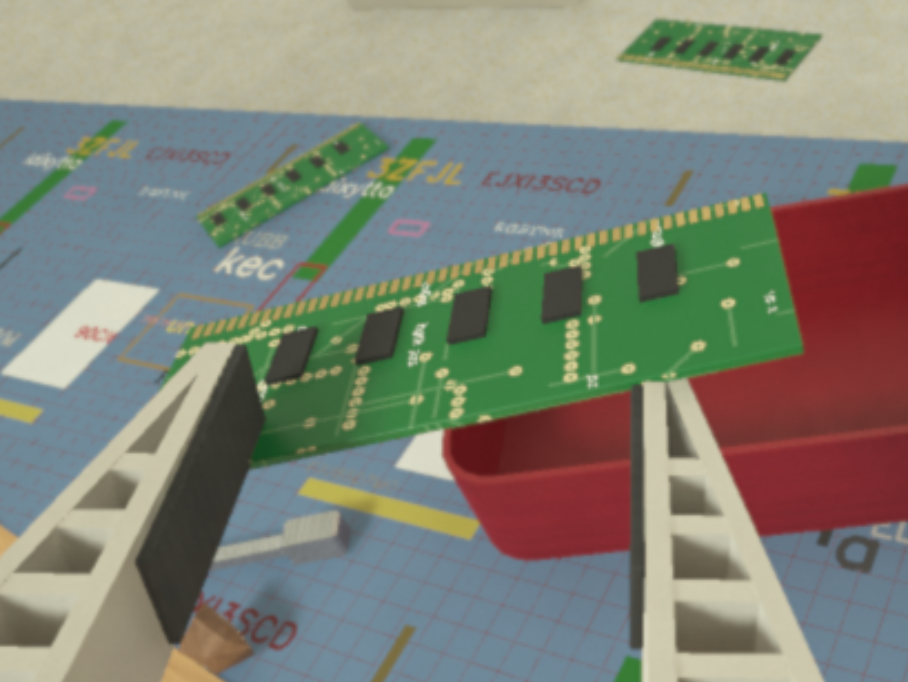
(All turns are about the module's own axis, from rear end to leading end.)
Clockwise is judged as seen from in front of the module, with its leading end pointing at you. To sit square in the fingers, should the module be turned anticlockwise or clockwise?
Anticlockwise

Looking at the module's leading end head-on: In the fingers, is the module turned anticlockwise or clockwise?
Clockwise

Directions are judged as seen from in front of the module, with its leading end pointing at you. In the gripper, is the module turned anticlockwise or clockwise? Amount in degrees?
15.2 degrees clockwise
